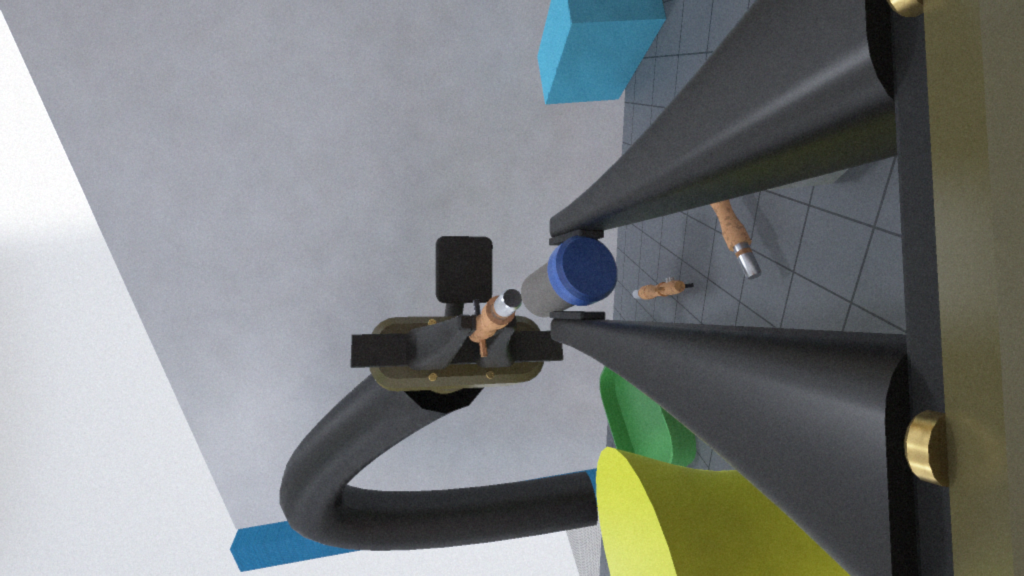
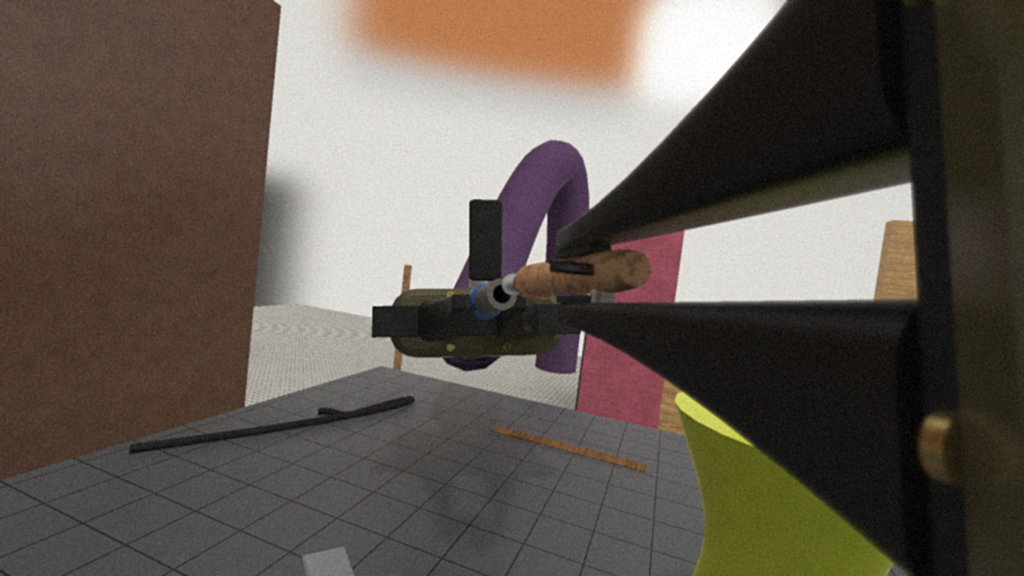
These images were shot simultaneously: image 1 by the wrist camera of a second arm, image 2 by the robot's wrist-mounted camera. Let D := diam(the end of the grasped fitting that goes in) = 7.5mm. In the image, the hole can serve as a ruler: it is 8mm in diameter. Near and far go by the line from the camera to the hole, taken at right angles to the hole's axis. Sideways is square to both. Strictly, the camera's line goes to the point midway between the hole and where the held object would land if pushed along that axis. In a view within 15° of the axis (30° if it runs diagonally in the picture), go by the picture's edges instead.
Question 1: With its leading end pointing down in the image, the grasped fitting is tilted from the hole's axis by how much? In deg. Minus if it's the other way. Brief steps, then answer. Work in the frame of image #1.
Leading end at (512, 298)
50 mm back along its center line: (485, 325)
If it were straight, that would be at (470, 326)
The difference has a component of 1.5 px up in the image
At about 2.31 px/mm, that's 1.5 / 2.31 = 0.6 mm
Its rear end leans asin(0.6 / 50) = 1° that way, so its leading end points down in the image
Final answer: 1

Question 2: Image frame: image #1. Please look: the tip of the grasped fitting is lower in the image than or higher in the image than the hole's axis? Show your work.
Leading end at (512, 298), hole at (542, 294)
Gap along the axis ≈ 22.6 mm
Pushed straight in, it lands at (541, 278)
Its miss has a component of 15.5 px up in the image
Scale that way ≈ 3.44 px/mm
Offset = 15.5 / 3.44 = 4.5 mm
Final answer: Higher

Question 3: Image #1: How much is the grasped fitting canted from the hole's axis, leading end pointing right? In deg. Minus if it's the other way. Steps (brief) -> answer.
Leading end at (512, 298)
50 mm back along its center line: (485, 325)
If it were straight, that would be at (470, 326)
The difference has a component of 14.1 px right
At about 2.25 px/mm, that's 14.1 / 2.25 = 6.3 mm
Its rear end leans asin(6.3 / 50) = 7° that way, so its leading end points left
Final answer: -7

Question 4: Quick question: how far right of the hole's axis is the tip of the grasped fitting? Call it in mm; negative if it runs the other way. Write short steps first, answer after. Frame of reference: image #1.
Leading end at (512, 298), hole at (542, 294)
Gap along the axis ≈ 22.6 mm
Pushed straight in, it lands at (541, 278)
Its miss has a component of 1.1 px left
Scale that way ≈ 3.29 px/mm
Offset = 1.1 / 3.29 = 0.3 mm
Final answer: -0.3

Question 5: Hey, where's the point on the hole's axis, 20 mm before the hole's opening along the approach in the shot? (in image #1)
(516, 309)

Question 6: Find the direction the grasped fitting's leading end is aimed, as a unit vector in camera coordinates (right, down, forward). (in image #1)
[0.22, -0.27, -0.94]

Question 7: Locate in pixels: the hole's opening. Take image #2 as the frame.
(501, 294)

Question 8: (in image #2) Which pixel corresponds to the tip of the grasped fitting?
(510, 284)

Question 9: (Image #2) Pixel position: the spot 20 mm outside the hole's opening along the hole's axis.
(519, 285)

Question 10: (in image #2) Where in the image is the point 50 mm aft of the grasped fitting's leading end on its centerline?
(579, 275)

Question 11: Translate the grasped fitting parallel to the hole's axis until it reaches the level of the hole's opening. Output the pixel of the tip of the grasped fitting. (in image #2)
(491, 294)

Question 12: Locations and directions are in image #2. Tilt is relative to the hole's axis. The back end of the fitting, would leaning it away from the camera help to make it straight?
Yes

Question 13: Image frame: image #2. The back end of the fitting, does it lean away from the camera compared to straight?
No
